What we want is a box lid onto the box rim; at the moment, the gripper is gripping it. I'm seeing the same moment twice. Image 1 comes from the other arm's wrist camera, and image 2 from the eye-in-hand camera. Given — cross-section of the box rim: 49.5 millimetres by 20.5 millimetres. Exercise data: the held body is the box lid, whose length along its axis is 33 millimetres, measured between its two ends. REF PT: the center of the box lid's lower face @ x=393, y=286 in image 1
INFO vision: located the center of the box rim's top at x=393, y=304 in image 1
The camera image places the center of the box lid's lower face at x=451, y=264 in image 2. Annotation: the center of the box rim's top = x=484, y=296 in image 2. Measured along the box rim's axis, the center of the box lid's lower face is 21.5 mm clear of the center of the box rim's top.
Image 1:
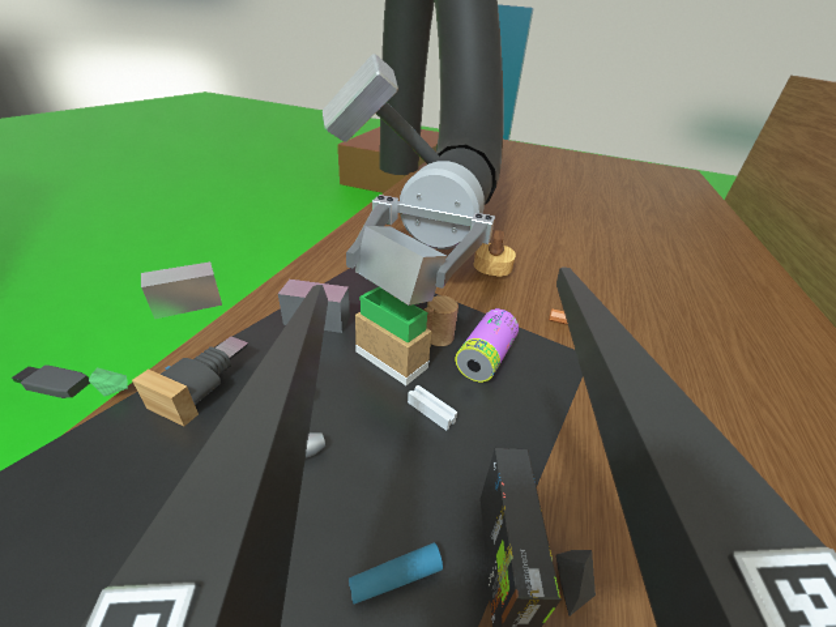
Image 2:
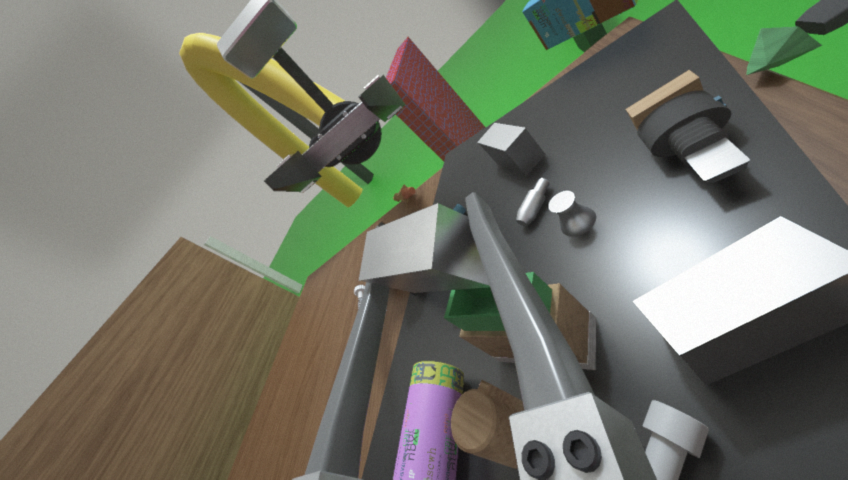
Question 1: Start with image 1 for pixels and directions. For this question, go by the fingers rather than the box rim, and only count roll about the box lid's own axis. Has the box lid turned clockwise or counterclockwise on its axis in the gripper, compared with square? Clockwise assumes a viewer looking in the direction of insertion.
Clockwise
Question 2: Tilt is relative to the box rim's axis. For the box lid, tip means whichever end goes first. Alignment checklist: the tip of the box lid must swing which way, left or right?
right
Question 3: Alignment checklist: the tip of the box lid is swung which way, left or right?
left
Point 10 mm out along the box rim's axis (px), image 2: x=472, y=287
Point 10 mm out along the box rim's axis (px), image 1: x=393, y=293
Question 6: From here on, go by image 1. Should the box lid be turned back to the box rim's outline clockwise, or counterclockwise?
counterclockwise
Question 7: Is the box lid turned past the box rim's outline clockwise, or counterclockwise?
clockwise
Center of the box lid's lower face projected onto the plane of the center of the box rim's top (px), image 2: x=479, y=286
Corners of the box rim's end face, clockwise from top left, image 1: x=360, y=296, x=379, y=286, x=427, y=312, x=409, y=324
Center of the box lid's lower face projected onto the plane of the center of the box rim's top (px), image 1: x=392, y=311
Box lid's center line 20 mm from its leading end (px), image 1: x=400, y=259
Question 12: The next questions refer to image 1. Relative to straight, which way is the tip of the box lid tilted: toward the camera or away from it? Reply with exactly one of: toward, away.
toward
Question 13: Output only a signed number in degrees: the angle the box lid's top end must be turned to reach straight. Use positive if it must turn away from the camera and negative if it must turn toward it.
-11
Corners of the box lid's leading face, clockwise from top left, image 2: x=419, y=249, x=497, y=229, x=494, y=286, x=414, y=293
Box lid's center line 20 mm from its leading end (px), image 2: x=418, y=254
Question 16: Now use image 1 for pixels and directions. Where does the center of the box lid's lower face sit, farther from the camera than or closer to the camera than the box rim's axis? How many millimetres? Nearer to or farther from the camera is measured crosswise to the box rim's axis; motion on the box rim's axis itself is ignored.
8 mm closer
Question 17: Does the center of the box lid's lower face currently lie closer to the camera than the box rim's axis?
Yes
